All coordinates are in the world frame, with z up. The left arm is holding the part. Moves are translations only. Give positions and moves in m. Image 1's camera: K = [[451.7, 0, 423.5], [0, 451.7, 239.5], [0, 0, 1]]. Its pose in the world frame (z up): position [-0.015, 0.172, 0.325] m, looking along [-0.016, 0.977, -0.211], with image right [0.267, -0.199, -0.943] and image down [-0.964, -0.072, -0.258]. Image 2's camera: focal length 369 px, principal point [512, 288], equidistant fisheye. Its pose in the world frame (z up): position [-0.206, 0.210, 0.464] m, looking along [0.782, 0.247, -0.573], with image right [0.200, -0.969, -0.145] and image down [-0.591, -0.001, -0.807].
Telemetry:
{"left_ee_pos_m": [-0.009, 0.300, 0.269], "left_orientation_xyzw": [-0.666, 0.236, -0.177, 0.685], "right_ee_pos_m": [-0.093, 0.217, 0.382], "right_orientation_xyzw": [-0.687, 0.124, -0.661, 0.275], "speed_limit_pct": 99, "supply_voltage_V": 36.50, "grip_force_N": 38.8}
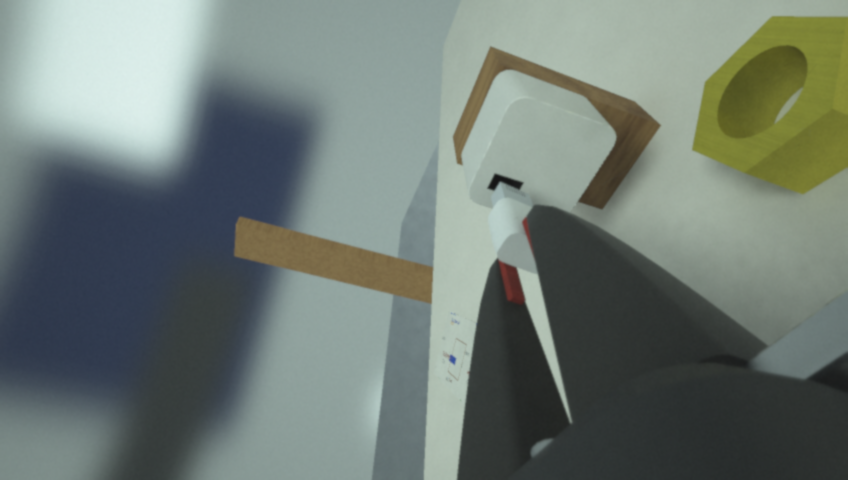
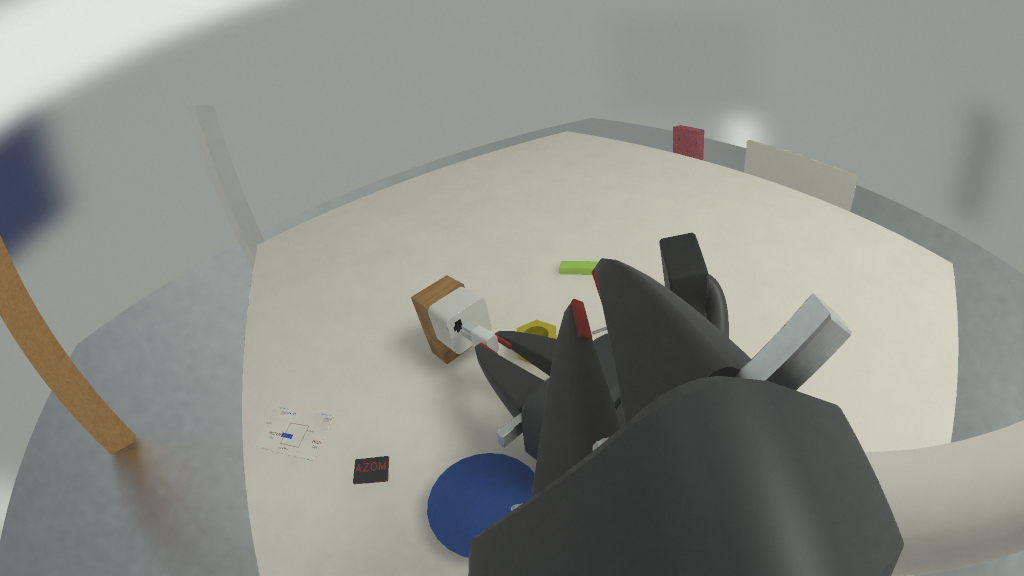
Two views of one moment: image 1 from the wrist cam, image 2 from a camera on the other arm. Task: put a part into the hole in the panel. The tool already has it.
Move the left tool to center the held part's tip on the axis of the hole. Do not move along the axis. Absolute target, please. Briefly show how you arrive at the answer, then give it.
Now at [-0.009, 0.300, 0.269]
Move by [-0.001, 0.000, 0.000]
x: -0.009 - 0.001 = -0.010
y: 0.300 + 0.000 = 0.300
z: 0.269 + 0.000 = 0.269
Answer: [-0.010, 0.300, 0.269]
